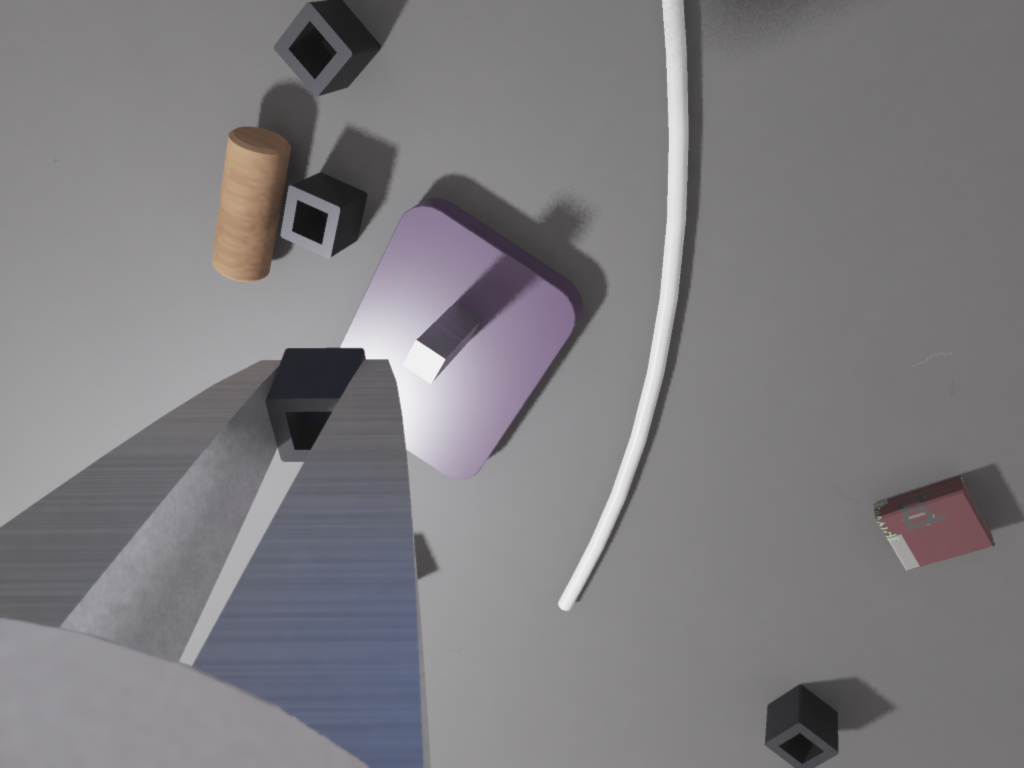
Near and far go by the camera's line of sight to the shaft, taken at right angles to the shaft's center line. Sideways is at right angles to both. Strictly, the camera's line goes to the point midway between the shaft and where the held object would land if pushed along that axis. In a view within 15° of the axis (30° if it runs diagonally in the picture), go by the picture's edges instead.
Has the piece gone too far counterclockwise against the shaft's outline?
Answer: Yes

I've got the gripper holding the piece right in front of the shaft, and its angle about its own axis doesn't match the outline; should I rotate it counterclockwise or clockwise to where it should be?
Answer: Rotate it 28° clockwise.

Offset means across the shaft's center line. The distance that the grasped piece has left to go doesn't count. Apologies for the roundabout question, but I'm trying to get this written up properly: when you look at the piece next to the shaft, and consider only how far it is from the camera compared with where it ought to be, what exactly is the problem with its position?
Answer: It's too close to the camera

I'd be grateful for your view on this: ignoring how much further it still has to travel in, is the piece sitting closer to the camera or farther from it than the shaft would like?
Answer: closer

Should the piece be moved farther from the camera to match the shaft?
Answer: Yes

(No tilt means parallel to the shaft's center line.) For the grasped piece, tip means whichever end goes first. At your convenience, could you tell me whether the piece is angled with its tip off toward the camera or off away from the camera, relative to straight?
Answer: Away

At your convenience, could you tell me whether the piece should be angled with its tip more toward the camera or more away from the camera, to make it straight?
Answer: Toward

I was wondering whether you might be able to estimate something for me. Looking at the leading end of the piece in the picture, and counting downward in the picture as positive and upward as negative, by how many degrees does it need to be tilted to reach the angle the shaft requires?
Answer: +20°

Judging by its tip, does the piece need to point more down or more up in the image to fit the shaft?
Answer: down

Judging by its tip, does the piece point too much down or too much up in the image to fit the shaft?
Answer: up

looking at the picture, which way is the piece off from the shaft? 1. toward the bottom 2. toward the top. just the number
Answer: 2

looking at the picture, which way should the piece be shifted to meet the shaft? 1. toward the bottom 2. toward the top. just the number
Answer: 1
